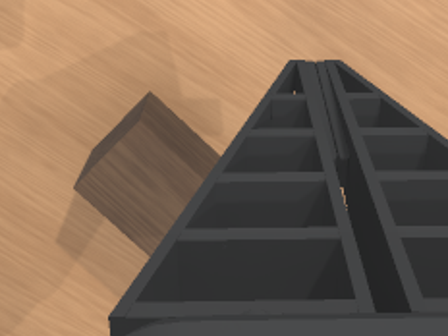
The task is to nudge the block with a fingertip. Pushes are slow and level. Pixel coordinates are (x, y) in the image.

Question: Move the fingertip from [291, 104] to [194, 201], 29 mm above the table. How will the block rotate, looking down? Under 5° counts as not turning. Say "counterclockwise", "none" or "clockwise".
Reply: clockwise
